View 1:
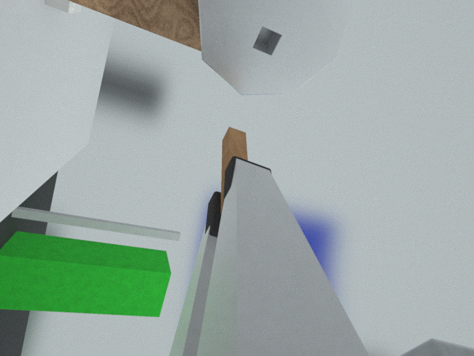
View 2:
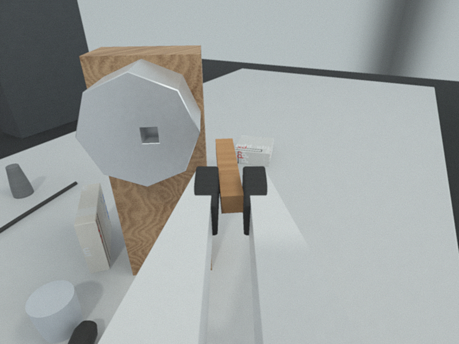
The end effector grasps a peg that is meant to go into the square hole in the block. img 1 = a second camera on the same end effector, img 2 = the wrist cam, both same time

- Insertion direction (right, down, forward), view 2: [-0.08, -0.50, 0.86]
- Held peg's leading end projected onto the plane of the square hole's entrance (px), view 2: [222, 133]
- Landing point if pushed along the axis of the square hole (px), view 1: [230, 115]

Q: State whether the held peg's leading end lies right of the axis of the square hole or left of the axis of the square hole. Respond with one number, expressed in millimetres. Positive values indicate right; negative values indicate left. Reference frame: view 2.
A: 38.0

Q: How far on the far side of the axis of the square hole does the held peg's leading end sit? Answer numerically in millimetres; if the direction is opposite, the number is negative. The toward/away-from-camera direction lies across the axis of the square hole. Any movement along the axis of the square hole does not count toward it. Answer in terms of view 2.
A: -7.4

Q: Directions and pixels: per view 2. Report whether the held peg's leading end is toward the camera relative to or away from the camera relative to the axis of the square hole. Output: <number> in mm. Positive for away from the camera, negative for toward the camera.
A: -7.4
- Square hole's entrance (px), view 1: [267, 41]
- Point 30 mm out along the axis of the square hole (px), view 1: [281, 76]
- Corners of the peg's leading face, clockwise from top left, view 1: [229, 126], [245, 132], [238, 145], [222, 140]

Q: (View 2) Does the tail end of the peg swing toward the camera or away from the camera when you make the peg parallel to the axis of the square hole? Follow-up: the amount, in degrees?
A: Toward, 5°

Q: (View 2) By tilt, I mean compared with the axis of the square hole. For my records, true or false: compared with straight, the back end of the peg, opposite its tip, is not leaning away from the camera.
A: False
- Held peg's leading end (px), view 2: [224, 146]
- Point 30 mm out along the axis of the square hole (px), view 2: [139, 161]
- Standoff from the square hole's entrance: 16.9 mm
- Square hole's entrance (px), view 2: [149, 135]
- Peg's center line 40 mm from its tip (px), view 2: [231, 197]
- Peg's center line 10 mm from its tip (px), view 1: [234, 150]
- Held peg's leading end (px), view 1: [233, 136]
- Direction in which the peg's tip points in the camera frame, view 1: [-0.02, -0.71, 0.71]
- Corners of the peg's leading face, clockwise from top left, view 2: [215, 138], [232, 138], [232, 153], [215, 153]

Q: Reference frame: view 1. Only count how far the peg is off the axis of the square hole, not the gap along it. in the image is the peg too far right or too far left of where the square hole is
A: too far left

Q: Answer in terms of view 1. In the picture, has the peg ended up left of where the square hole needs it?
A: Yes

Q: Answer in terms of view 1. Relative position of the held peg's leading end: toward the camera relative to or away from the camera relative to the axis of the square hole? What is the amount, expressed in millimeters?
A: Away, 30.4 mm

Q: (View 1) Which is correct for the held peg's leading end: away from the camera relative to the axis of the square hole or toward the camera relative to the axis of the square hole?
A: Away
